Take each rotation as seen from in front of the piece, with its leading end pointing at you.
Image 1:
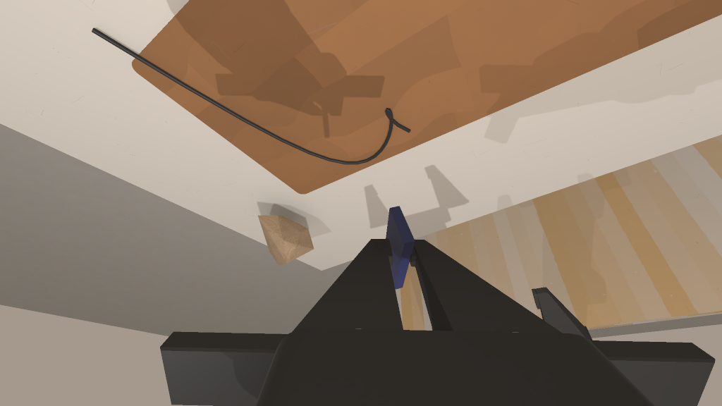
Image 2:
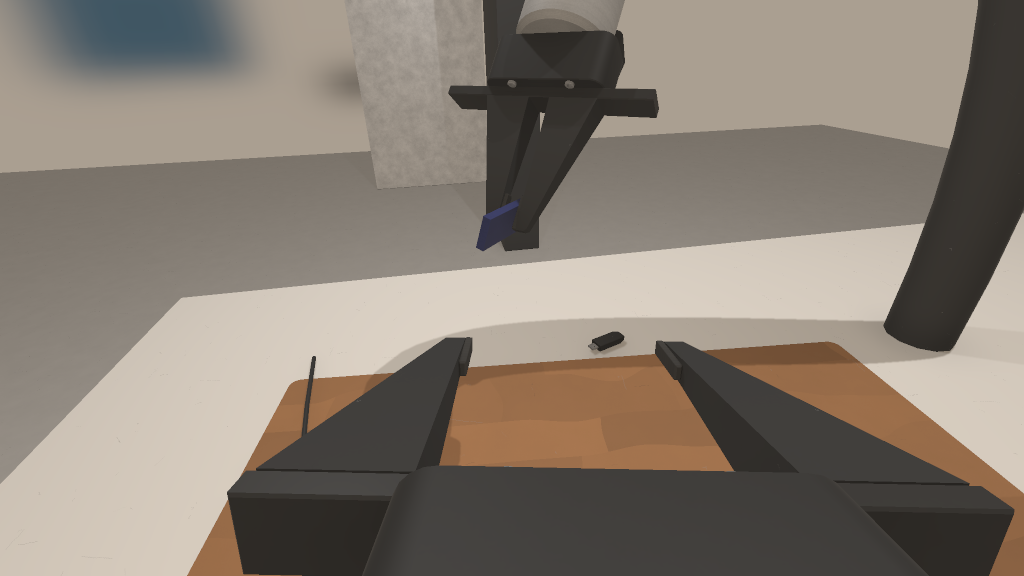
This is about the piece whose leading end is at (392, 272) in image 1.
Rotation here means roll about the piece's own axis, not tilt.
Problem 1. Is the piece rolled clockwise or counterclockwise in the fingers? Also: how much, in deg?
Clockwise, 16°
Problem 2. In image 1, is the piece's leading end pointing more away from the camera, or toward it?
Away
